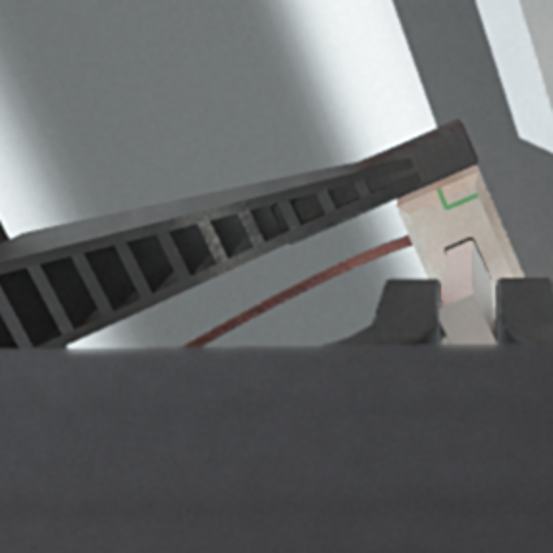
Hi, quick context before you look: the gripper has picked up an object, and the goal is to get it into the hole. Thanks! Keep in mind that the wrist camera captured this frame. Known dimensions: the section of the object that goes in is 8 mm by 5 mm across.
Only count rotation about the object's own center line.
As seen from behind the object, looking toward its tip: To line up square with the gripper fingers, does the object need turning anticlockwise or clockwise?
clockwise

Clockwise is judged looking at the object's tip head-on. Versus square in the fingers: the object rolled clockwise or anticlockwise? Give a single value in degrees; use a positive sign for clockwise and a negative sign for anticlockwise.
24
